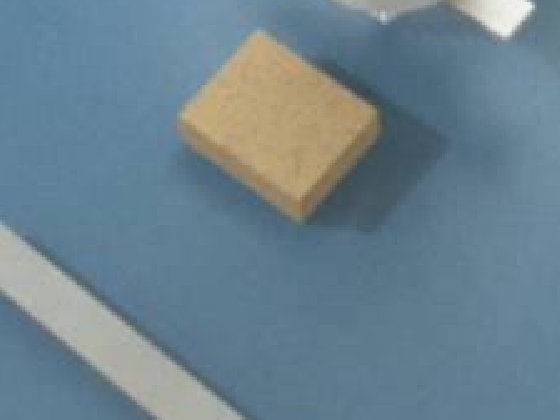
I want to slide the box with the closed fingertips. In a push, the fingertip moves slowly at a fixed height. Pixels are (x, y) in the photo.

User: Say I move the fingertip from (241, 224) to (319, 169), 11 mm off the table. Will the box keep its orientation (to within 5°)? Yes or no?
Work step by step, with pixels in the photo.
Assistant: In the photo, it goes mostly right.
The center of mass is at (279, 125).
The push's line passes below the center of mass.
Pushing right, below the center of mass, turns it counterclockwise.
Answer: No
